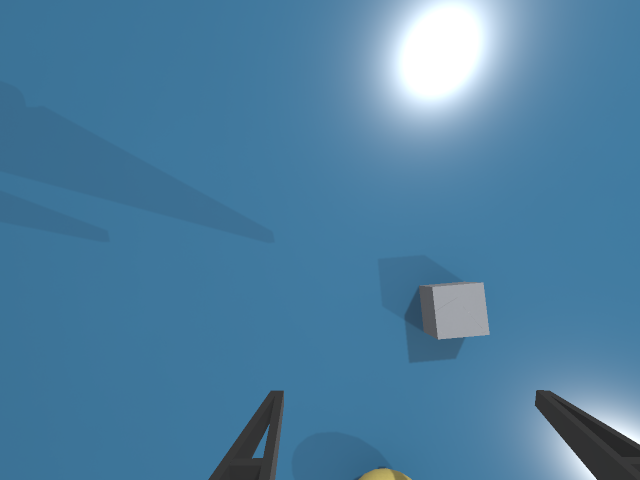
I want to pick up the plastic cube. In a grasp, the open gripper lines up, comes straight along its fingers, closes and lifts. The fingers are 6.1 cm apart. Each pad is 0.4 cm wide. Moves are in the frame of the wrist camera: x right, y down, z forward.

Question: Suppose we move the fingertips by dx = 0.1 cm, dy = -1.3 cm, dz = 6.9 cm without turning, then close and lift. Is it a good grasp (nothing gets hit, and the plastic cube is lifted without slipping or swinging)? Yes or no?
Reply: No

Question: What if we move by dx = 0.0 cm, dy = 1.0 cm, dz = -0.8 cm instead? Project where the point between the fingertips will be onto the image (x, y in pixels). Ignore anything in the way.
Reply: [418, 455]

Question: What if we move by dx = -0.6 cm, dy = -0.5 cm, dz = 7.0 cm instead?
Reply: [358, 319]
